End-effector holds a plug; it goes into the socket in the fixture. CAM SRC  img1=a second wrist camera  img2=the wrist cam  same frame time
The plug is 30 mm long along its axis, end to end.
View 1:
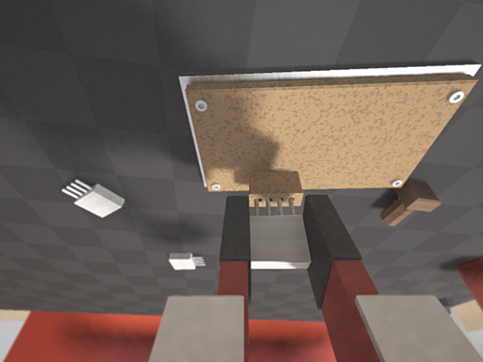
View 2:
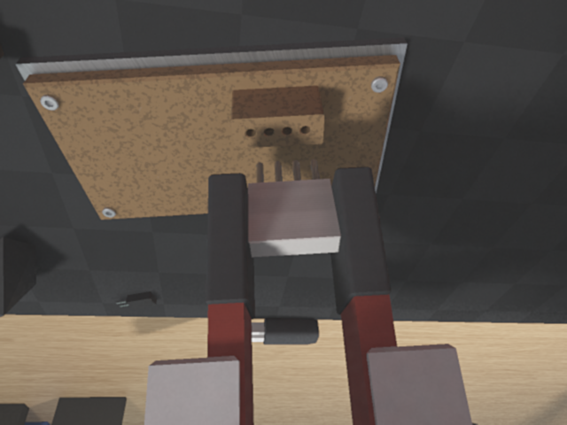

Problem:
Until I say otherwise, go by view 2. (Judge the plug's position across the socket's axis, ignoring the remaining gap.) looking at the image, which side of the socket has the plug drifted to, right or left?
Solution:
right
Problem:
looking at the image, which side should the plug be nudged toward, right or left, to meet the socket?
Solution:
left
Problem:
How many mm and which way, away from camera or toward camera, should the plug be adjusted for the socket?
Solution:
7.1 mm toward the camera.
